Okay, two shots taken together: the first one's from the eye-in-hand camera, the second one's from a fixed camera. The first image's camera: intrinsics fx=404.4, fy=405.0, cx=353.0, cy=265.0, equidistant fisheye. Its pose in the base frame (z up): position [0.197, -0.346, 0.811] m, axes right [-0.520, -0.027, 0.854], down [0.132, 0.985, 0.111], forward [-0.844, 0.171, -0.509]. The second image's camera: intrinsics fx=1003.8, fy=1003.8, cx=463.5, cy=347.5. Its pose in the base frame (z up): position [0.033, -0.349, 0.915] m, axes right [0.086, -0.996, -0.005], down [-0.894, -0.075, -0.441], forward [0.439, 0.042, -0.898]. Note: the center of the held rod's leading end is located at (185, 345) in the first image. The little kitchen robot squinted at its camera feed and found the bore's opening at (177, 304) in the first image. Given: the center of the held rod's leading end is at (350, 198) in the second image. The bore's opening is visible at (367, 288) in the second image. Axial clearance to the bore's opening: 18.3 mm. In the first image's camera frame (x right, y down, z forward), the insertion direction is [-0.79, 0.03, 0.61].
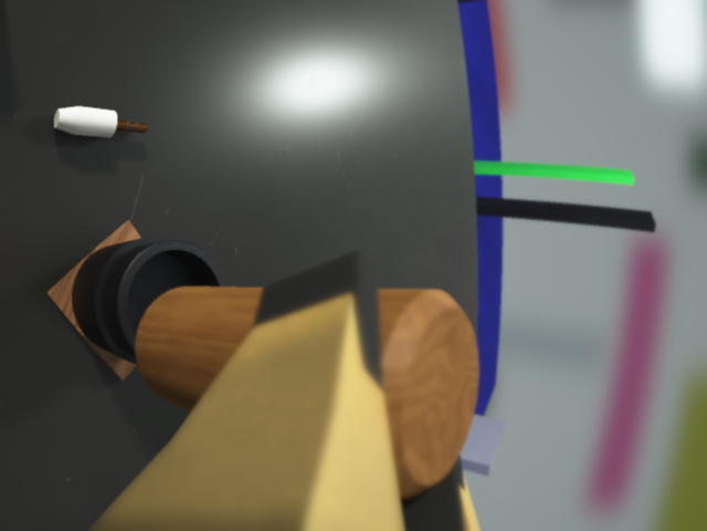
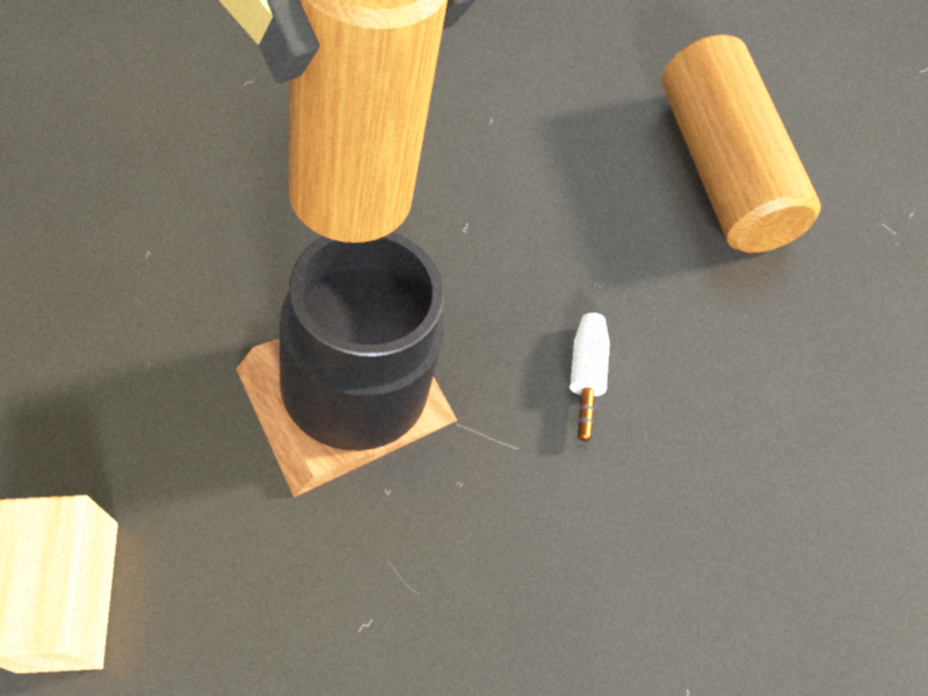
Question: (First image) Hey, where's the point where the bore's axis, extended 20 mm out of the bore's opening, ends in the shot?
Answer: (218, 309)
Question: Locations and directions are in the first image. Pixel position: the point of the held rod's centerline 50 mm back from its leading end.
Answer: (381, 387)
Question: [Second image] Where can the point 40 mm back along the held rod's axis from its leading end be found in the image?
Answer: (363, 54)
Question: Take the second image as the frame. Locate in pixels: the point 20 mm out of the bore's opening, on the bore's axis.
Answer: (374, 233)
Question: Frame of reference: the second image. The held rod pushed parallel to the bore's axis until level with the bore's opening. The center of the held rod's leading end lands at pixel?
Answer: (345, 250)
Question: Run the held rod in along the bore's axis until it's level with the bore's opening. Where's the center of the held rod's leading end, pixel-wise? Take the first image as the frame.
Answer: (151, 335)
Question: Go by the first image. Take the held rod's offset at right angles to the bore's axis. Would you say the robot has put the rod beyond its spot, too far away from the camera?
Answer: No
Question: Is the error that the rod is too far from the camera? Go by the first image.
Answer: No
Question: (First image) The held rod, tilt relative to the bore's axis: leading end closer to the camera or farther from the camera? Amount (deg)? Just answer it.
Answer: 0 degrees
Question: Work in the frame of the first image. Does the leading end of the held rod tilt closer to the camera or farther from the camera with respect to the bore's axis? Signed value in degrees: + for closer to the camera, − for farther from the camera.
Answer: 0
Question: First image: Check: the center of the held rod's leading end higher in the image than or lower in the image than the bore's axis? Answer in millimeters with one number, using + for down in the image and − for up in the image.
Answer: 9.1
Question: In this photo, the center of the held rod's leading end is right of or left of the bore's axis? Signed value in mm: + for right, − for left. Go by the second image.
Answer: -5.8
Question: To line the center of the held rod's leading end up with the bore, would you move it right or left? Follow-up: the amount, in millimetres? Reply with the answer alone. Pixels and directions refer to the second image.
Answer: right, 5.8 mm
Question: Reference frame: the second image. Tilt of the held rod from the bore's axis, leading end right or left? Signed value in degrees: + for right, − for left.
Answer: 0
